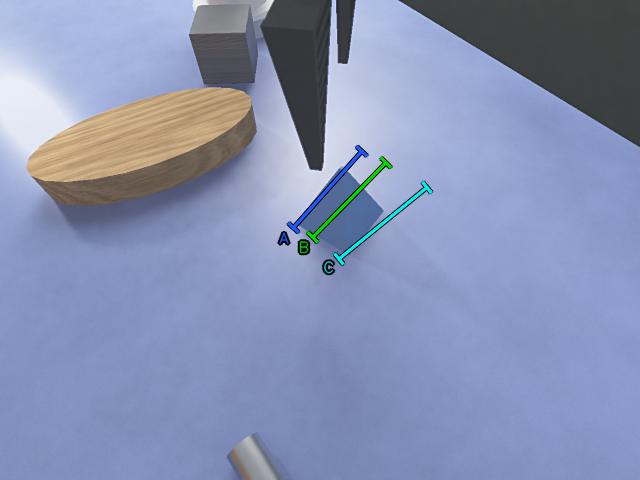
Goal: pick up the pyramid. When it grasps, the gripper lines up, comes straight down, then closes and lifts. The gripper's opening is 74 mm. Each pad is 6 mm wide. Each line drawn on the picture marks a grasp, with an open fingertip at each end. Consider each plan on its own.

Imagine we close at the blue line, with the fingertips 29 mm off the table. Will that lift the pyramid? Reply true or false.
true

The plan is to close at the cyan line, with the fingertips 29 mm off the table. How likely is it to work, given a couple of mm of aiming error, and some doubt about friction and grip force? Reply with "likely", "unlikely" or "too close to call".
unlikely
